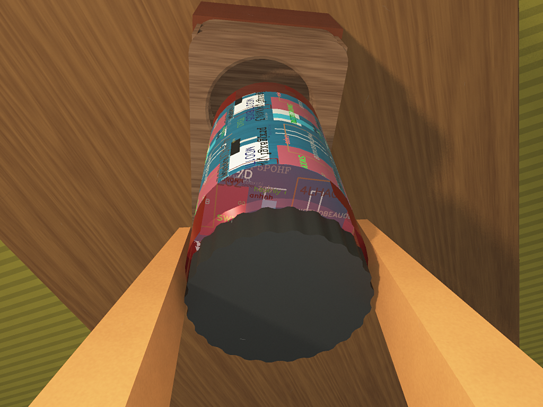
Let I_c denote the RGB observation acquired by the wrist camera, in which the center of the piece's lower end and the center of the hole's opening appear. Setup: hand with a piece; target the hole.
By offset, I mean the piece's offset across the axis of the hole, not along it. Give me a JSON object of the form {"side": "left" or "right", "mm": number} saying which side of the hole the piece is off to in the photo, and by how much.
{"side": "right", "mm": 2.0}

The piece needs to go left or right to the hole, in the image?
Left

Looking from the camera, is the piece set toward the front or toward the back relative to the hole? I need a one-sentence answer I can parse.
It is set toward the front.

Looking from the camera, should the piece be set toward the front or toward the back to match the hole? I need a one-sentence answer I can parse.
It should be set toward the back.
